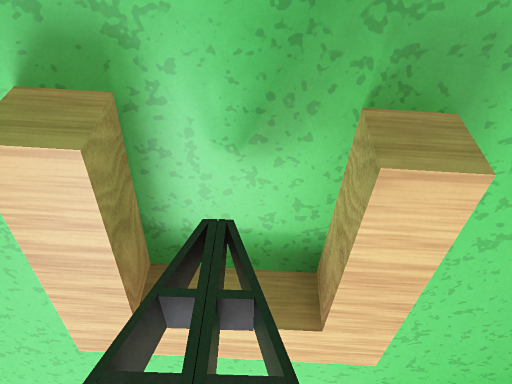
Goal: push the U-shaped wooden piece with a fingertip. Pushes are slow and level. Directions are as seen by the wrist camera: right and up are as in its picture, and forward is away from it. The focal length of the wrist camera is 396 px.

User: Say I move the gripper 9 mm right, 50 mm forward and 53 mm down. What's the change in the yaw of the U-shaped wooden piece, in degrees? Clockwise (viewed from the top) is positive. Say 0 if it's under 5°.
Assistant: 0
